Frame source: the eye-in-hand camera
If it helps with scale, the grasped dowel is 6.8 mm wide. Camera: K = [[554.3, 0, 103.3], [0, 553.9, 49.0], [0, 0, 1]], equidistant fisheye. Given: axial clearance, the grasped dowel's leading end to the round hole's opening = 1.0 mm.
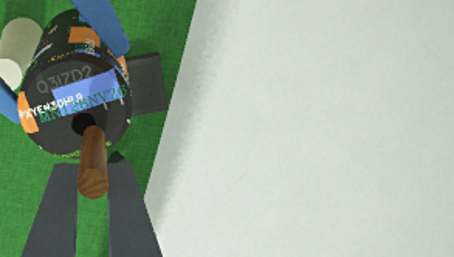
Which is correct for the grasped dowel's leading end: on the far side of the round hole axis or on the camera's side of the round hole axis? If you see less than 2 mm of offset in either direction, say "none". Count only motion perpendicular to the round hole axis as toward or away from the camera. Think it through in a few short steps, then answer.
Tip at [93, 136], round hole at [83, 124]
Gap along the axis ≈ 1.0 mm
Pushed straight in, it lands at [93, 134]
Its miss has a component of 10.4 px away from the camera
Scale that way ≈ 2.92 px/mm
Offset = 10.4 / 2.92 = 3.6 mm
Final answer: Far side

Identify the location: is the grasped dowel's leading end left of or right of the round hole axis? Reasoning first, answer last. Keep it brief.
Tip at [93, 136], round hole at [83, 124]
Gap along the axis ≈ 1.0 mm
Pushed straight in, it lands at [93, 134]
Its miss has a component of 10.2 px right
Scale that way ≈ 3.2 px/mm
Offset = 10.2 / 3.2 = 3.2 mm
Final answer: Right

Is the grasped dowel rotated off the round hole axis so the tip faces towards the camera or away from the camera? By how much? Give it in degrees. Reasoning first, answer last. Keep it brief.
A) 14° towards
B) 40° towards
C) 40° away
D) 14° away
If it were straight, the grasped dowel would be seen about 24° from end-on
It's seen about 10° from end-on
Its back end leans 24 - 10 = 14° towards the camera, so its tip points away from the camera
Final answer: D

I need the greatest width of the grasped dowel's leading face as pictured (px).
22

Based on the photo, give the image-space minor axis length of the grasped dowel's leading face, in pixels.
21

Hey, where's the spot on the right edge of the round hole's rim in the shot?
[95, 124]

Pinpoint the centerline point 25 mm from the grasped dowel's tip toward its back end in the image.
[93, 152]

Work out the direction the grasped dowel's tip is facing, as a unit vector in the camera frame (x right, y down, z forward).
[-0.01, -0.02, 1.00]

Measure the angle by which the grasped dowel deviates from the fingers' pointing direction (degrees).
14

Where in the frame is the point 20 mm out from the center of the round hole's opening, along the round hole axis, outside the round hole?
[82, 152]

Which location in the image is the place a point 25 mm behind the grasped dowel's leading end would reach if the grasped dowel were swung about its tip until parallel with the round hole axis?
[93, 173]

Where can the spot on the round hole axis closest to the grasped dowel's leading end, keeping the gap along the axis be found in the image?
[83, 125]
